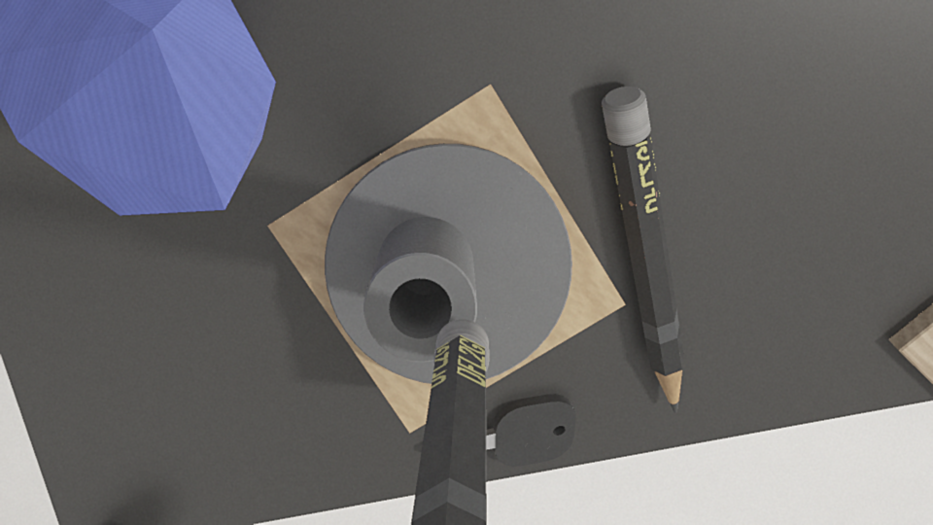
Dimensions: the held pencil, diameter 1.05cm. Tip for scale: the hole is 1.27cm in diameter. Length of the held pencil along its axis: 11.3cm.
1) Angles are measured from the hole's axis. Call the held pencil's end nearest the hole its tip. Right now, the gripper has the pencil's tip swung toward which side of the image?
Right
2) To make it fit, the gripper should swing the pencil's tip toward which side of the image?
Left
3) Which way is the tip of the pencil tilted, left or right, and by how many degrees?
Right, 2 degrees
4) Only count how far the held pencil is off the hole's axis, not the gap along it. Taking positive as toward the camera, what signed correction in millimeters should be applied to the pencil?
+6.0 mm
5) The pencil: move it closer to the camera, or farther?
Closer
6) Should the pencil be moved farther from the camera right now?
No
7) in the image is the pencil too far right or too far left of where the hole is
too far right
